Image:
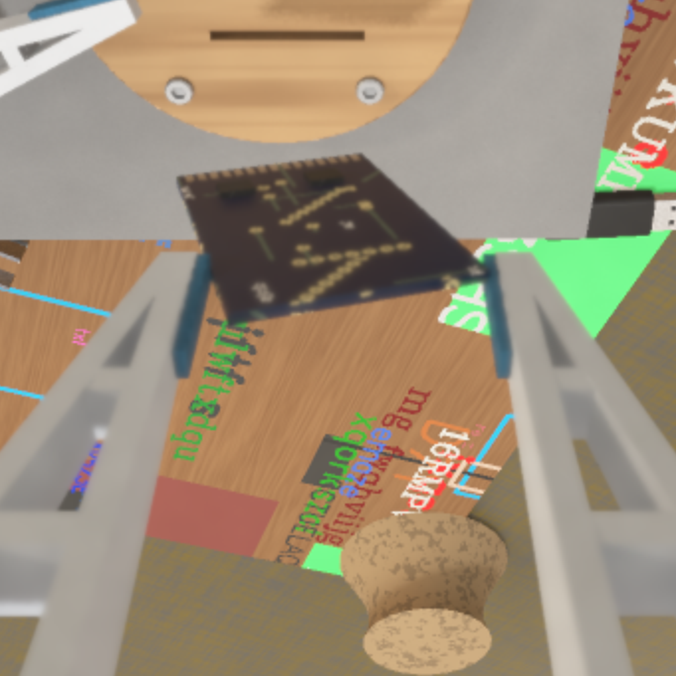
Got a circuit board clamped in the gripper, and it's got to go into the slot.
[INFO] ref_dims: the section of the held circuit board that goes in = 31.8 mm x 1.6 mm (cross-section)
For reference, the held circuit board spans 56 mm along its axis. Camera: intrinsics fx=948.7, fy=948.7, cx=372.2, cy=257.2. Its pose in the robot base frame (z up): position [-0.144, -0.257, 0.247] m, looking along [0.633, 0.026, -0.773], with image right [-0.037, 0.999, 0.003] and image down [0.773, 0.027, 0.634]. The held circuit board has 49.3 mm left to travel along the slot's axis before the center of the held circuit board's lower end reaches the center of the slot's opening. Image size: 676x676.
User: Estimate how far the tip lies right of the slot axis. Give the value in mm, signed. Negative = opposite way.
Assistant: 0.5
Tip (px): (271, 168)
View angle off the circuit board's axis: 19°
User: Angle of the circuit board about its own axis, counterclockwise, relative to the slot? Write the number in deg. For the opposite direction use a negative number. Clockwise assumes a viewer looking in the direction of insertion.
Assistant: 0
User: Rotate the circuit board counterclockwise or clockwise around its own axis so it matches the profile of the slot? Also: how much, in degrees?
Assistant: 0°
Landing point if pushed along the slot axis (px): (289, 36)
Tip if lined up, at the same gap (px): (268, 167)
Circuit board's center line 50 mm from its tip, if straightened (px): (240, 387)
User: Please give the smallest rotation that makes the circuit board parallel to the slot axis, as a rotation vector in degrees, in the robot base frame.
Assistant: [16, 18, 0]
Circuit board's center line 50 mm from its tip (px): (350, 277)
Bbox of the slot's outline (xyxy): [209, 30, 364, 40]
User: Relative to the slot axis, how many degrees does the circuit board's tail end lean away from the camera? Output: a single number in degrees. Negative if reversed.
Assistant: -21
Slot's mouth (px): (287, 35)
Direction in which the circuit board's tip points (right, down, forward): [-0.29, -0.35, 0.89]
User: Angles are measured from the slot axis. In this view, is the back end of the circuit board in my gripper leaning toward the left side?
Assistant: No
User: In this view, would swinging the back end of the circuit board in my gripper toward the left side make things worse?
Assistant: No
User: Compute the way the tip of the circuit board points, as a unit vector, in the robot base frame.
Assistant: [0.30, -0.27, -0.91]
